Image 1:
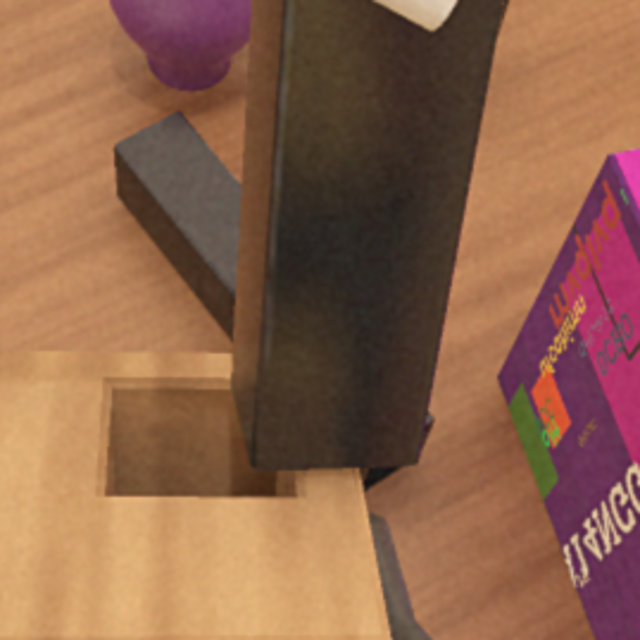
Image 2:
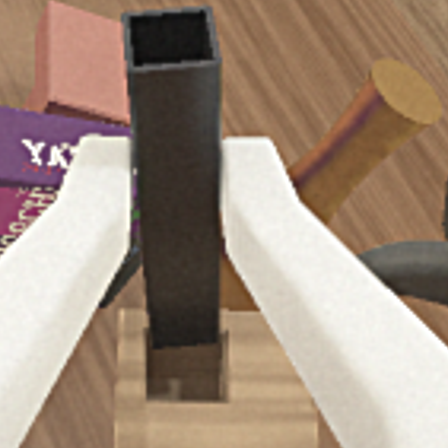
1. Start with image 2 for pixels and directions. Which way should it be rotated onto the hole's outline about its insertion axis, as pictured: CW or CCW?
CW
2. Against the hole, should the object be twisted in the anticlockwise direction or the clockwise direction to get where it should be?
clockwise
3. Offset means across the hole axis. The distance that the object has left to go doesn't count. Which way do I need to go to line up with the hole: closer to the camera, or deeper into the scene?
Closer to the camera.
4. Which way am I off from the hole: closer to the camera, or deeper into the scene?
Deeper into the scene.
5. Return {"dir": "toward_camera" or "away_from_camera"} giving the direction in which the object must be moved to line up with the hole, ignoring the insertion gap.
{"dir": "toward_camera"}
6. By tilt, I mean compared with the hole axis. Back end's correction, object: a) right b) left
a
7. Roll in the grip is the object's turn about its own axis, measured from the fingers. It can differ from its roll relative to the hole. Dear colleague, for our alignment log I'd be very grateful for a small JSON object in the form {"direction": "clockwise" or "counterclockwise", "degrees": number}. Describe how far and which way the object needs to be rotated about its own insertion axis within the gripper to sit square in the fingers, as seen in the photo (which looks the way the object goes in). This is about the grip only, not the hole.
{"direction": "clockwise", "degrees": 5}
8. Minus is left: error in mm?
-1 mm
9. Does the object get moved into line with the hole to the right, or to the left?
right
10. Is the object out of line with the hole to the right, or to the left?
left
